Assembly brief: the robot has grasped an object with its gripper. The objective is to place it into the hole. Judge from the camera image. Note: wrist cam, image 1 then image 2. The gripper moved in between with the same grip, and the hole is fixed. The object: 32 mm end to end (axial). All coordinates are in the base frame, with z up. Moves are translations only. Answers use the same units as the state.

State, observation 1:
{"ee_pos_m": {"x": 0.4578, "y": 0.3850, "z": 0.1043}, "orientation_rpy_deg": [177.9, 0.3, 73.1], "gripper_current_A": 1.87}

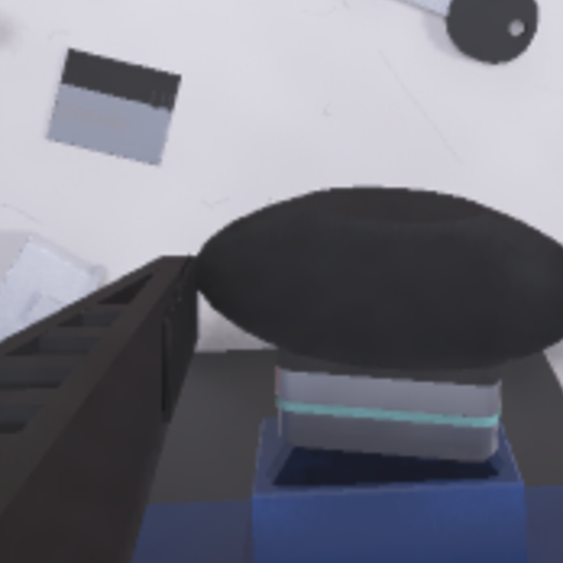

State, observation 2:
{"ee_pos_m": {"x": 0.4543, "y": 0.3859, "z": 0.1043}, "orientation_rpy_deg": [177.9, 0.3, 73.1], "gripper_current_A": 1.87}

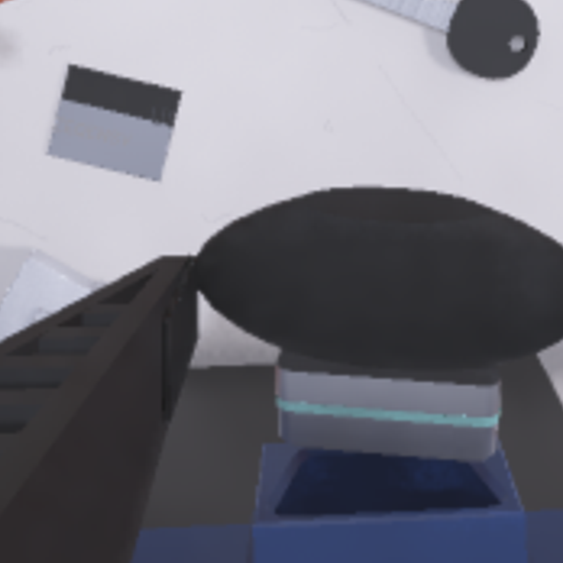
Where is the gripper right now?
{"x": 0.4543, "y": 0.3859, "z": 0.1043}

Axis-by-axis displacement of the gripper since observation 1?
{"x": -0.0035, "y": 0.0009, "z": 0.0000}

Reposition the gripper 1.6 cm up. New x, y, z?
{"x": 0.4543, "y": 0.3859, "z": 0.1203}
